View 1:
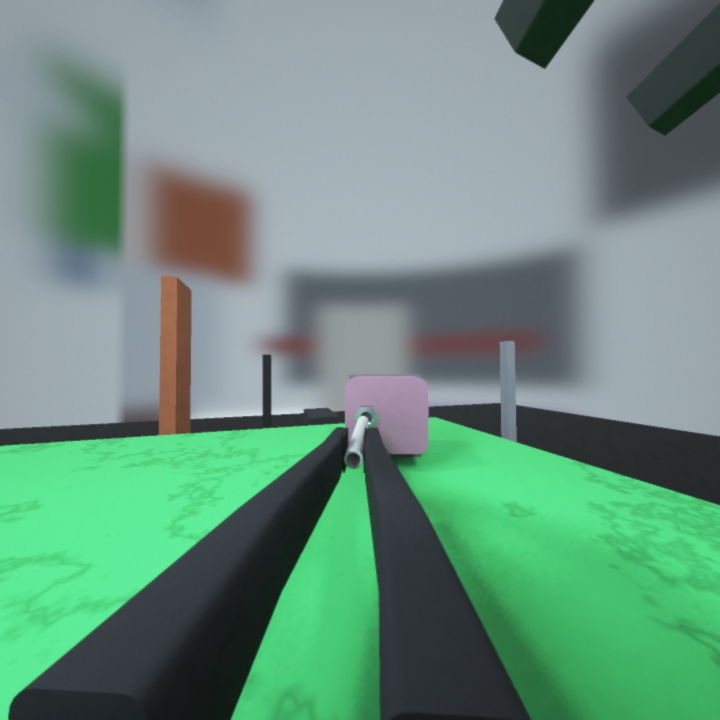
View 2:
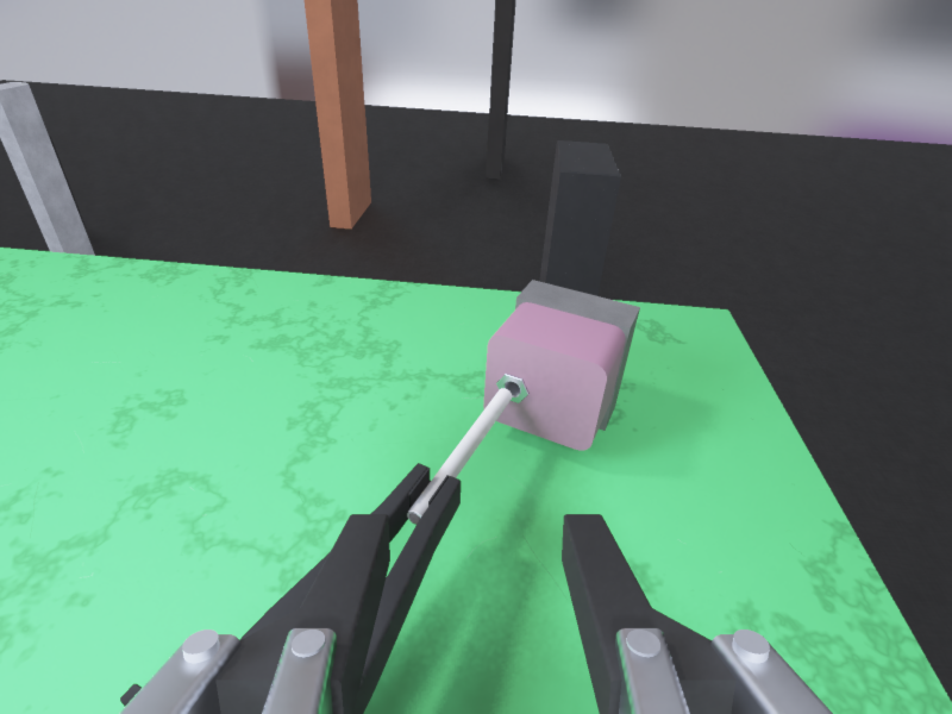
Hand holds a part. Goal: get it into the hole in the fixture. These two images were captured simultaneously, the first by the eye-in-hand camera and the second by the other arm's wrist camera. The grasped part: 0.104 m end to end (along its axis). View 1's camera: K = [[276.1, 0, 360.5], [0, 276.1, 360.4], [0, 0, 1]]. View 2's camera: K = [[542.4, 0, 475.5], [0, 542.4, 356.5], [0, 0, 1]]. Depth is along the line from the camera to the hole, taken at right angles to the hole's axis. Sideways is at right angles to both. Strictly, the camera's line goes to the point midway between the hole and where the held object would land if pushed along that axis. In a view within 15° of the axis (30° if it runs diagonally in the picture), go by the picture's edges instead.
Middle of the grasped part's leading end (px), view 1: [363, 421]
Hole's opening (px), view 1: [366, 417]
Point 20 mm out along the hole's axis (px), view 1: [365, 422]
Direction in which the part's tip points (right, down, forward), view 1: [0.05, 0.05, 1.00]
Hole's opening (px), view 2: [512, 389]
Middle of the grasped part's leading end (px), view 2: [505, 394]
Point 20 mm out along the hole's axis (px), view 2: [498, 408]
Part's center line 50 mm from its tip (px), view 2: [468, 445]
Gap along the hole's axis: 0.41 cm
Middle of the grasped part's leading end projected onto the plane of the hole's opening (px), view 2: [507, 391]
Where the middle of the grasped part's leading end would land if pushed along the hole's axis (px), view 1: [363, 420]
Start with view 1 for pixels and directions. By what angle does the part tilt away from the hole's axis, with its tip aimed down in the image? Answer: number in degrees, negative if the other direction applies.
1
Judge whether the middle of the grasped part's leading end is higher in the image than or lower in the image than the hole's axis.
Lower
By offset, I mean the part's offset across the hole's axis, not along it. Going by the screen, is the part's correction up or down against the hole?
The correction is up on the screen.
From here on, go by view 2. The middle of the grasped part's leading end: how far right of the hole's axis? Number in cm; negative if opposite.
-0.15
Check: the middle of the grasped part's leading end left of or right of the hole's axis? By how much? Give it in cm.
Left, 0.15 cm
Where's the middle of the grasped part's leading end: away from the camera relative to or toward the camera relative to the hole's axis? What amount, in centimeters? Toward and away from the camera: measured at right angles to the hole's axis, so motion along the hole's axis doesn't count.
Away, 0.31 cm
